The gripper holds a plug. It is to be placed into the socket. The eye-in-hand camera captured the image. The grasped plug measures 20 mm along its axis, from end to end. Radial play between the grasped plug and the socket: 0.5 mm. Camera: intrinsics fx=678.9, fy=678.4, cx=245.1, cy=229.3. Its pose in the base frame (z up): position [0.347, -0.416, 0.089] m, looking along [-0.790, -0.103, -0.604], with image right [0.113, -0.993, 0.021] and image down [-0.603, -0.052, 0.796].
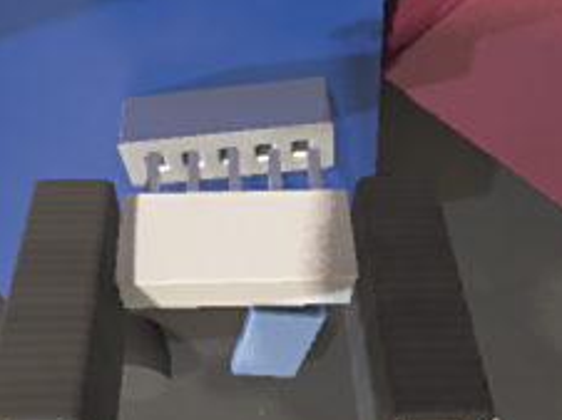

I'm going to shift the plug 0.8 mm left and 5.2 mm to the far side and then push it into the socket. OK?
Not yet. Tilt the plug's tail end 4° to the near side, pivoting on its leading end. Turn it 7° counterclockwise, as seen from its tail end. Then make that move, and slide it straight in.

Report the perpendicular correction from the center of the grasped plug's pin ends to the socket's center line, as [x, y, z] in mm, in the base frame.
[-5.2, 0.2, 0.0]

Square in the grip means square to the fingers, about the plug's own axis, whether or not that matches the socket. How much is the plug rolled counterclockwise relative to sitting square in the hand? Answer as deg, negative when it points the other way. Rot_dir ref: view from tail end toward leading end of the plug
0

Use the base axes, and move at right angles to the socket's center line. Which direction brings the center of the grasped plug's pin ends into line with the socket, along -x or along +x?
-x

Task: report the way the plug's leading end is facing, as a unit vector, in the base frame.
[0.07, 0.02, -1.00]

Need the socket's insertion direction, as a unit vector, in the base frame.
[0.00, 0.00, -1.00]
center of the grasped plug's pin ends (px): (233, 153)
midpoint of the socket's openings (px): (227, 155)
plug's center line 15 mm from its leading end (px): (236, 253)
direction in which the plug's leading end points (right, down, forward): [-0.03, -0.84, 0.55]
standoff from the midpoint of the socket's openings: 4.5 mm
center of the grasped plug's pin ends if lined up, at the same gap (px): (228, 180)
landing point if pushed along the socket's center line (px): (233, 128)
